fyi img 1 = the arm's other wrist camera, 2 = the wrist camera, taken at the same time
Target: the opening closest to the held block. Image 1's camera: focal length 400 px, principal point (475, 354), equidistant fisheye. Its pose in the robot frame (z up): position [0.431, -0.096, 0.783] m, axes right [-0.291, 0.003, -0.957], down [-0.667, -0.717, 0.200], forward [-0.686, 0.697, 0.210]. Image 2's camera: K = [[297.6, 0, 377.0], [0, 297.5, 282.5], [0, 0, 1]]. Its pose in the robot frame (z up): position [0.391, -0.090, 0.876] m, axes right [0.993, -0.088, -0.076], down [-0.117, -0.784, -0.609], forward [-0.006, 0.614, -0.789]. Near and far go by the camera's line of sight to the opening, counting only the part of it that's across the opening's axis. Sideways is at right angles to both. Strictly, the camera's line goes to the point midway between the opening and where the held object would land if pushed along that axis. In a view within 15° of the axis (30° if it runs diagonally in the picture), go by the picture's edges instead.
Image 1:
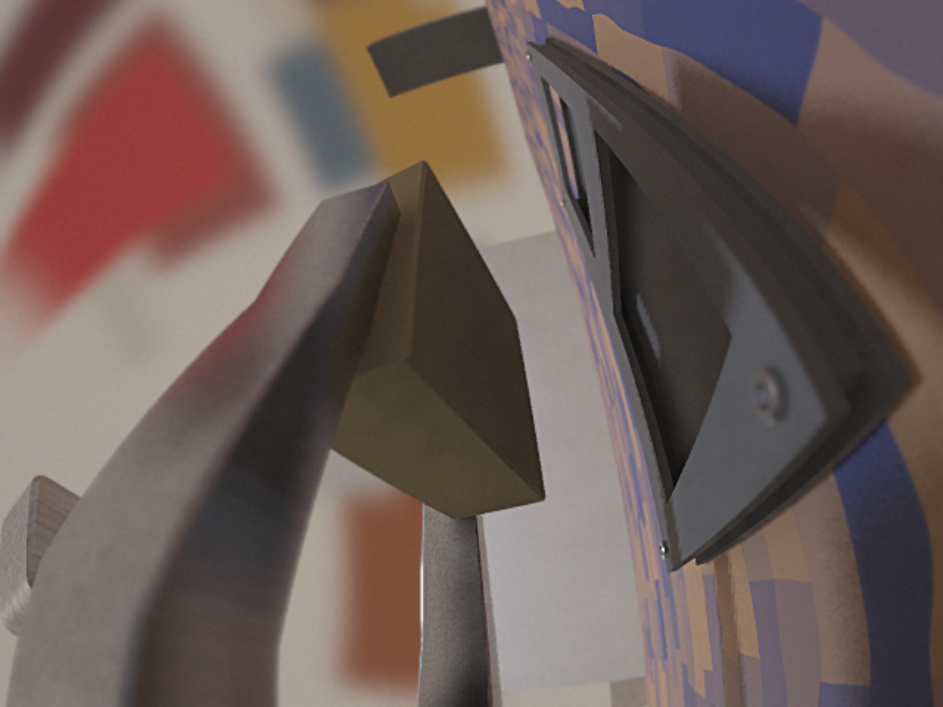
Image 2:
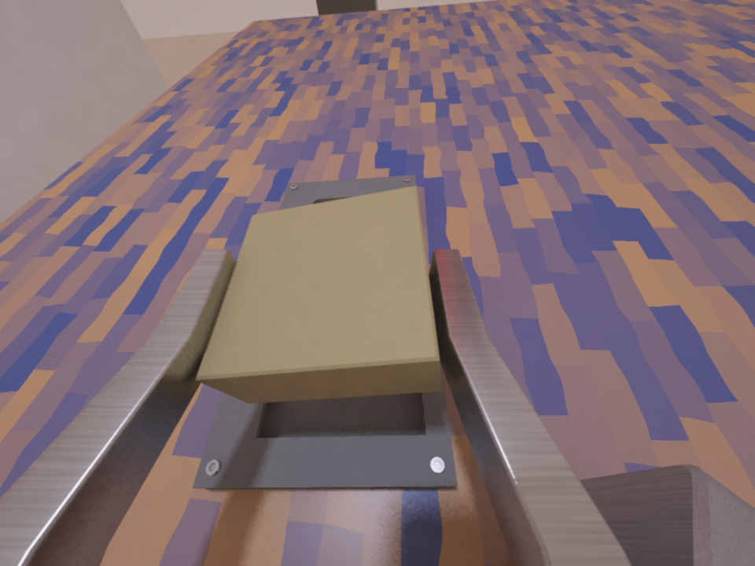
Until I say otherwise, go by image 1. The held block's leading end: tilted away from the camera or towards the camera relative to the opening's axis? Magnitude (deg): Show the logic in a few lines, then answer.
If it were straight, the held block would be seen about 100° from end-on
It's seen about 103° from end-on
Its rear end leans 103 - 100 = 3° away from the camera, so its leading end points towards the camera
Answer: towards, 3°

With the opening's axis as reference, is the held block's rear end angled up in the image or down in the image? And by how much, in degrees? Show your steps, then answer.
Leading end at (487, 328)
20 mm back along its center line: (401, 360)
If it were straight, that would be at (395, 349)
The difference has a component of 11.2 px down in the image
At about 4.75 px/mm, that's 11.2 / 4.75 = 2.4 mm
Its rear end leans asin(2.4 / 20) = 7° that way, so its leading end points up in the image
Answer: down, 7°

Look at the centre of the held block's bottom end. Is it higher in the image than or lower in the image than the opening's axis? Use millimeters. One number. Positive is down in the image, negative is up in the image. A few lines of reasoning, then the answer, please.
Leading end at (487, 328), opening at (644, 319)
Gap along the axis ≈ 31.0 mm
Pushed straight in, it lands at (642, 296)
Its miss has a component of 23.6 px up in the image
Scale that way ≈ 5.11 px/mm
Offset = 23.6 / 5.11 = 4.6 mm
Answer: -4.6

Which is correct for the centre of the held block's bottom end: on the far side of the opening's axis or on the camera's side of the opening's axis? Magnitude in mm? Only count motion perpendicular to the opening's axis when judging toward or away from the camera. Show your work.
Image 1: leading end at (487, 328), opening at (644, 319)
Image 2: leading end at (346, 310), opening at (345, 355)
Let g be the gap along the axis, d the offset away from image 1's camera, and s the offset downward in image 1
s ≈ -4.6 mm
In image 1 it looks 29.5 mm out along the axis: 0.98 g + 0.22 d + 0.01 s = 29.5
In image 2 it looks 12.8 mm out along the axis: 0.44 g + 0.82 d - 0.38 s = 12.8
Solving: g = 30.8 mm, d = -3.1 mm
Answer: camera's side, 3.1 mm
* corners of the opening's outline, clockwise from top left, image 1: (593, 127), (732, 336), (667, 504), (613, 314)
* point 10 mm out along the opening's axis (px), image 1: (596, 329)
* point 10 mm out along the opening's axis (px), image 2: (340, 344)
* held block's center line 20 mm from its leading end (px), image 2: (324, 274)
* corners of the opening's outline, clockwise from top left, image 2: (287, 298), (413, 292), (426, 435), (255, 438)
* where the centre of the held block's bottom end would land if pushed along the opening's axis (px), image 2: (358, 352)
